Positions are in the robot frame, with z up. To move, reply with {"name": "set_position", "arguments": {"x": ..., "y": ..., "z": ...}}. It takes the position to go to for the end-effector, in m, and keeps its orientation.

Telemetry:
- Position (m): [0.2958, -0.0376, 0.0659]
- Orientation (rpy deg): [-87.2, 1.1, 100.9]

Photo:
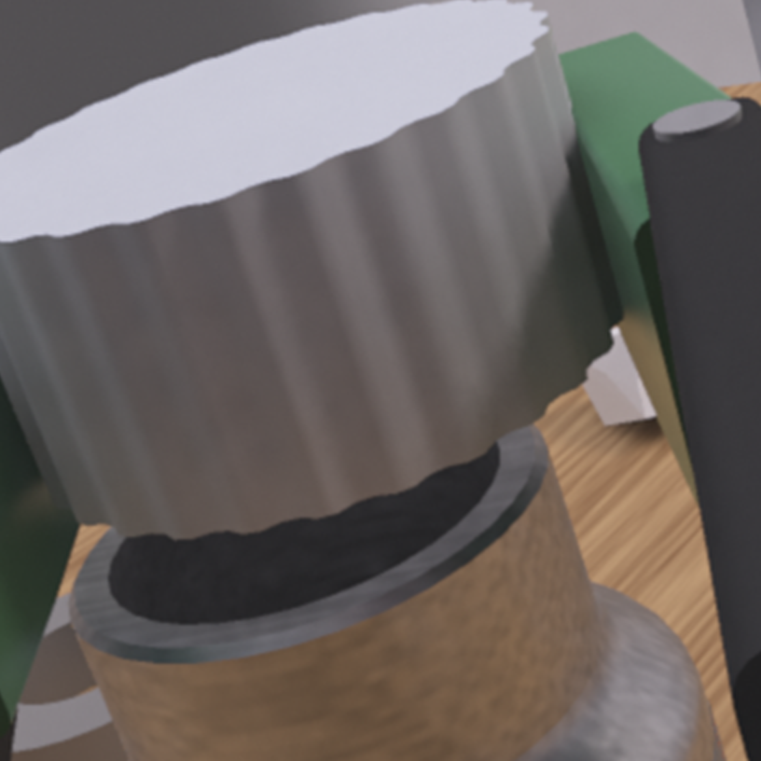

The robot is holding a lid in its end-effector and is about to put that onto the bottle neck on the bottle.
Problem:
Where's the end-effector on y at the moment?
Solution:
-0.0376

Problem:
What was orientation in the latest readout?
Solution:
[-87.2, 1.1, 100.9]

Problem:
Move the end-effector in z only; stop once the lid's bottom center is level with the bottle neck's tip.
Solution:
{"name": "set_position", "arguments": {"x": 0.2958, "y": -0.0376, "z": 0.0564}}

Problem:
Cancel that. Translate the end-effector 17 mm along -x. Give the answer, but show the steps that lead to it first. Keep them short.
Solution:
Now at [0.2958, -0.0376, 0.0659]
Move by [-0.0170, 0.0000, 0.0000]
x: 0.2958 - 0.0170 = 0.2788
y: -0.0376 + 0.0000 = -0.0376
z: 0.0659 + 0.0000 = 0.0659
Answer: {"name": "set_position", "arguments": {"x": 0.2788, "y": -0.0376, "z": 0.0659}}
